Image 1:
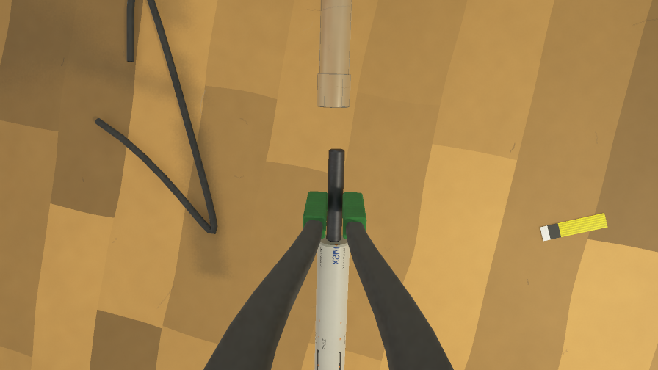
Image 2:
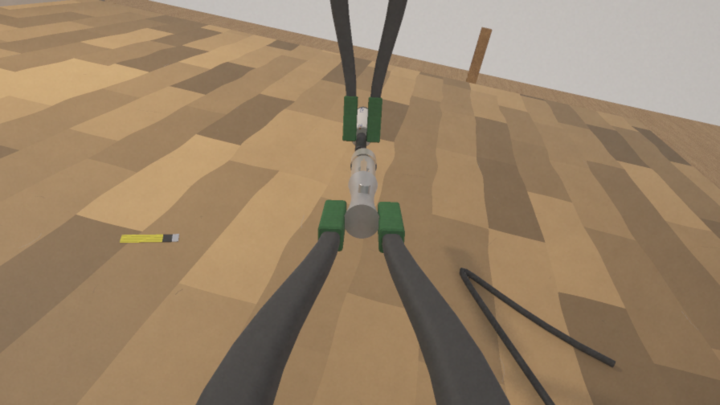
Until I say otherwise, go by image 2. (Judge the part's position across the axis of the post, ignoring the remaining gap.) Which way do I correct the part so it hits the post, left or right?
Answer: left
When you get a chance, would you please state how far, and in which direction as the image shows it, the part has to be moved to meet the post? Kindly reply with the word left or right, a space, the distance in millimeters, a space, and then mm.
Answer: left 1.8 mm
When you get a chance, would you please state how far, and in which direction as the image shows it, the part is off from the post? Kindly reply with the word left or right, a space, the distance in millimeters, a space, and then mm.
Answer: right 1.8 mm
